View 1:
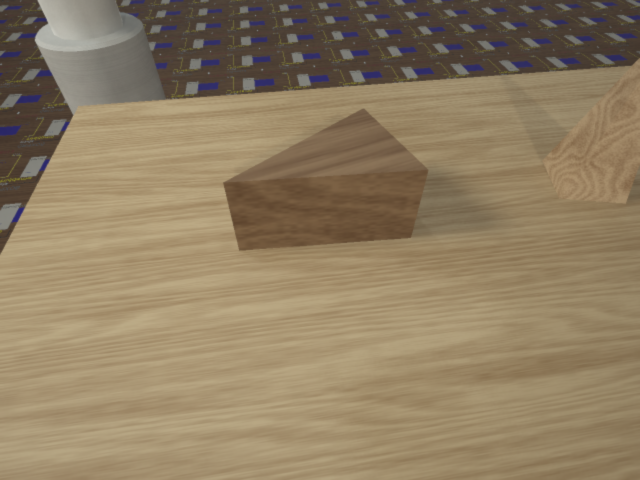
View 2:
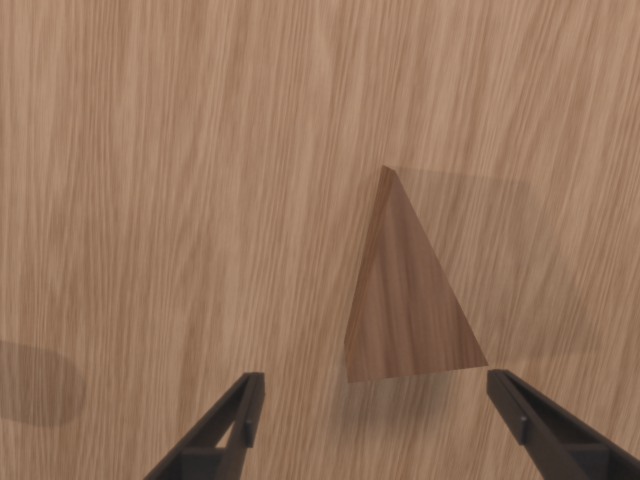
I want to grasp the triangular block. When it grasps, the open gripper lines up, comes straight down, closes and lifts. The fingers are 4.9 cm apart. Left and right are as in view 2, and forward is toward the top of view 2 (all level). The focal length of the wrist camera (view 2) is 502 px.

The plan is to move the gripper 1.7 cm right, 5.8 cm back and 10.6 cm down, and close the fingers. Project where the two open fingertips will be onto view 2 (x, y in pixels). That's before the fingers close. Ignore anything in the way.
(333, 389) and (442, 388)

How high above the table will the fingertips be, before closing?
2.6 cm

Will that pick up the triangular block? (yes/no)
no
